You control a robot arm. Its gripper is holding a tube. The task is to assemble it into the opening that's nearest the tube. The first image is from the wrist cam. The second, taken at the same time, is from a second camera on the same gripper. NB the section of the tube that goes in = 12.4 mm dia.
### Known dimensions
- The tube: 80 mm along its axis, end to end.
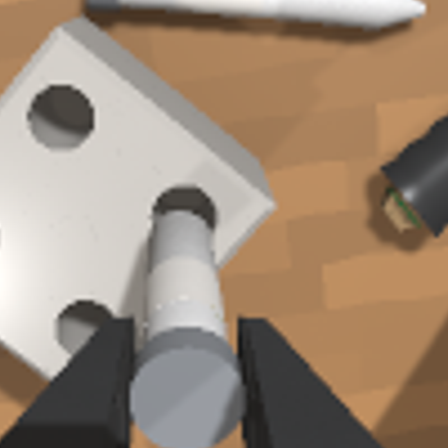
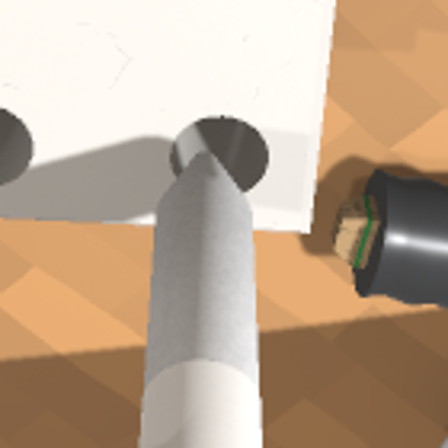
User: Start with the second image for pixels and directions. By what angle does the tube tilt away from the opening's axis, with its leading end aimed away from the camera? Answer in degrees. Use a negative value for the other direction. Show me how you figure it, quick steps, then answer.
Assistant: If it were straight, the tube would be seen about 37° from end-on
It's seen about 39° from end-on
Its back end leans 39 - 37 = 2° farther from the camera, so its leading end points closer to the camera
=> -2
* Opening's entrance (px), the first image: (184,217)
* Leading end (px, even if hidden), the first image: (179,225)
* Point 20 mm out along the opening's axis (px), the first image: (184,243)
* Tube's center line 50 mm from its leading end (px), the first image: (183,315)
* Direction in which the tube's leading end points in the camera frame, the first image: [-0.01, -0.40, 0.92]
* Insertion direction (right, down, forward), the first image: [0.01, -0.37, 0.93]
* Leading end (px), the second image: (204,160)
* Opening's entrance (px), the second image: (219,157)
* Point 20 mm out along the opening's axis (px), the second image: (222,260)
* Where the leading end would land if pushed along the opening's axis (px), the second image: (204,159)
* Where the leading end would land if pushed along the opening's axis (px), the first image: (179,225)
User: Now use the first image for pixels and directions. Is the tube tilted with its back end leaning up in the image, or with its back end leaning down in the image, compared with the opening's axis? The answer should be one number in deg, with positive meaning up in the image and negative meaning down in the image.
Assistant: -2
